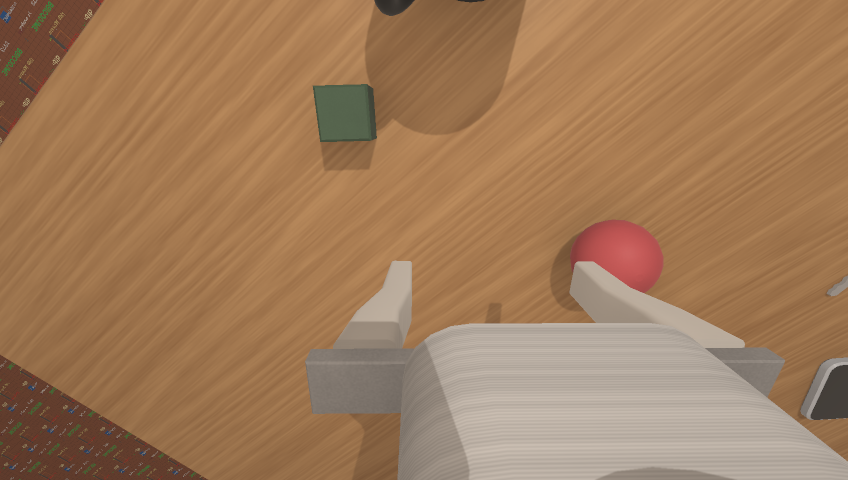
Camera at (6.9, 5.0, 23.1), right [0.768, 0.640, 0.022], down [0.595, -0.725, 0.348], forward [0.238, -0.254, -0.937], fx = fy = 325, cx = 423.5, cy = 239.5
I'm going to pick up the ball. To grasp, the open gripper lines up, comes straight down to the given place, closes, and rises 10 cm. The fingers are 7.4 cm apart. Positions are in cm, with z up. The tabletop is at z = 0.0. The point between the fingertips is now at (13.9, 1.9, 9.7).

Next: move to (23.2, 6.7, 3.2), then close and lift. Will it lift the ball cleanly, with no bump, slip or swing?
Yes.

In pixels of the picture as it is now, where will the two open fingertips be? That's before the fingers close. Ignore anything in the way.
(564, 261) and (671, 262)

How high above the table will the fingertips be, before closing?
3.2 cm

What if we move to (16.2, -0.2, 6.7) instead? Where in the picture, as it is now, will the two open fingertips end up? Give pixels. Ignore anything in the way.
(420, 301) and (547, 302)

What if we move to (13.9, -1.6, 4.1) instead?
(378, 276) and (492, 276)
